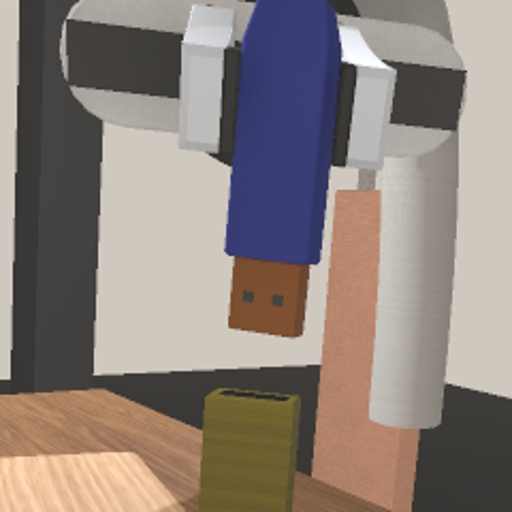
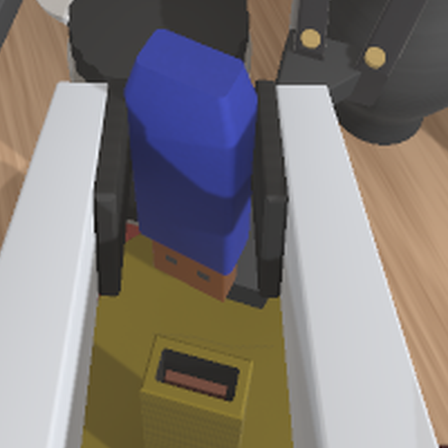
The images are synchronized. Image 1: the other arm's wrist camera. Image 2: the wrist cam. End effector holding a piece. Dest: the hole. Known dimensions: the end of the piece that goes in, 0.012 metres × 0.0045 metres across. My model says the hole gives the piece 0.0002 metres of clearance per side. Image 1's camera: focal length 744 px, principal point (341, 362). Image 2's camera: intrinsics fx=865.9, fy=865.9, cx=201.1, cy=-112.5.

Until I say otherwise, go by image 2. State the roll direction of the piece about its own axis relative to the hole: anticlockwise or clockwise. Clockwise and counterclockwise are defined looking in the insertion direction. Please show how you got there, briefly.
Across its leading end, its midline runs from (160, 254) to (230, 290)
Matched to the hole, that would run from (157, 262) to (233, 281)
So it's rolled about 13° clockwise
So: clockwise
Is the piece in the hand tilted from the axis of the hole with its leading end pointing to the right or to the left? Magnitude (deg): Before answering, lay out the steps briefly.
Leading end at (194, 272)
50 mm back along its center line: (189, 71)
If it were straight, that would be at (199, 77)
The difference has a component of 9.5 px to the left
At about 8.72 px/mm, that's 9.5 / 8.72 = 1.1 mm
Its back end leans asin(1.1 / 50) = 1° that way, so its leading end points to the right
So: right, 1°
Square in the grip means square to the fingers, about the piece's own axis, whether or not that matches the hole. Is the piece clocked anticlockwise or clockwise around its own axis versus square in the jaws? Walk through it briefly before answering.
Across its leading end, its midline runs from (160, 254) to (230, 290)
Square in the fingers, that would run from (155, 272) to (233, 272)
So it's rolled about 27° clockwise
So: clockwise
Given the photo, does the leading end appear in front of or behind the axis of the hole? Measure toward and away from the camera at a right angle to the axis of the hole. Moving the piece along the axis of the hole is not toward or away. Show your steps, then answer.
Image 2: leading end at (194, 272), hole at (197, 374)
Image 1: leading end at (265, 332), hole at (254, 395)
Let g be the gap along the axis, d the offset away from image 2's camera, and s the offset to the right in image 2
s ≈ -0.9 mm
In image 2 it looks 13.6 mm out along the axis: 0.32 g + 0.95 d + 0.01 s = 13.6
In image 1 it looks 10.7 mm out along the axis: 0.98 g - 0.19 d = 10.7
Solving: g = 12.9 mm, d = 10.0 mm
So: behind
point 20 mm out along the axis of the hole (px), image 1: (262, 286)
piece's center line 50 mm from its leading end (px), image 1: (295, 16)
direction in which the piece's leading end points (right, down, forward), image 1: [-0.11, 0.98, 0.15]
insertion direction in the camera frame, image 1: [-0.09, 0.99, 0.14]
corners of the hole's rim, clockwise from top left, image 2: (163, 347), (240, 368), (233, 402), (154, 380)
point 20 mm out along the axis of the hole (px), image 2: (199, 321)
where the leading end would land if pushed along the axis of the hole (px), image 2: (193, 307)
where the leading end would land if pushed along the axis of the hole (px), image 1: (259, 407)
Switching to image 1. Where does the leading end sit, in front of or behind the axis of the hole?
in front
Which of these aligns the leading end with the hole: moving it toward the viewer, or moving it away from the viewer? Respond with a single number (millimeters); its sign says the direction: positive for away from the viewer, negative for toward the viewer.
10.0
